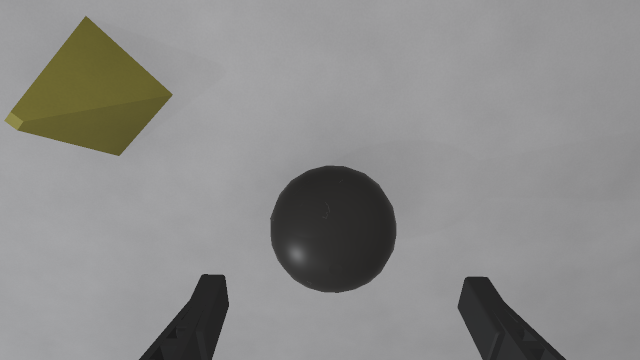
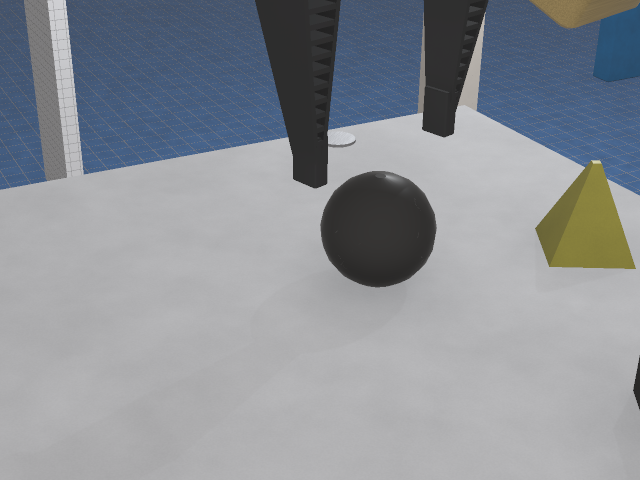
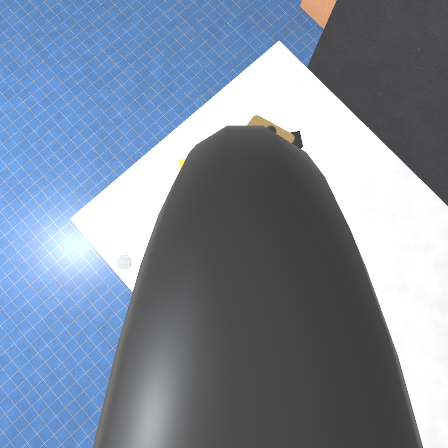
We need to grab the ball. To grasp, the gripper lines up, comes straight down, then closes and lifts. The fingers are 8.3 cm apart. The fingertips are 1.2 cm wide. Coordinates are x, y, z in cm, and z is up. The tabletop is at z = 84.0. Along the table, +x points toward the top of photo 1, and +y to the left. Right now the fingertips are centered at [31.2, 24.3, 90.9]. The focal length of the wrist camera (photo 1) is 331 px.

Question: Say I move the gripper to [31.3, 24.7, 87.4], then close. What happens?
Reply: It's held firmly, and lifts cleanly.

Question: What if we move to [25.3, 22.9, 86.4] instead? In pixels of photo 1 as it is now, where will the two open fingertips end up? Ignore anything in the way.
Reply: [285, 311] and [434, 313]

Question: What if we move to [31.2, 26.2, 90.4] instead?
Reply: [179, 280] and [403, 282]
